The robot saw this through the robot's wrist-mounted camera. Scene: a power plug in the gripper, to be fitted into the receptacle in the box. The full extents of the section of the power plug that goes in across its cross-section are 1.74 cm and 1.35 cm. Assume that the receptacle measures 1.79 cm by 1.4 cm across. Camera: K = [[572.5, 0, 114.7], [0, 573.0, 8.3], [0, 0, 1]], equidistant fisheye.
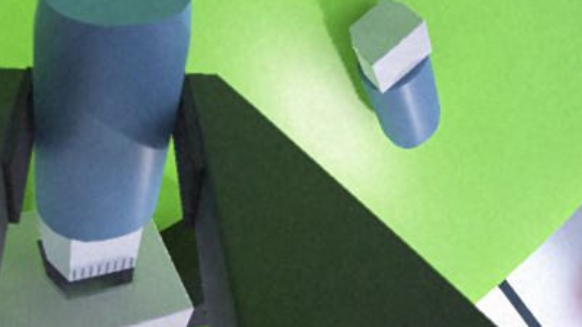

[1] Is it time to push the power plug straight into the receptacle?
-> Yes. It's lined up and straight, so slide it straight in.
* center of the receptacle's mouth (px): (89, 260)
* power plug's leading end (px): (91, 245)
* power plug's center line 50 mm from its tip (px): (113, 24)
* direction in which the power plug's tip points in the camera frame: [-0.08, 0.84, 0.54]
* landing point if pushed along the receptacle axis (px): (90, 261)
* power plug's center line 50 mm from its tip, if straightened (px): (111, 24)
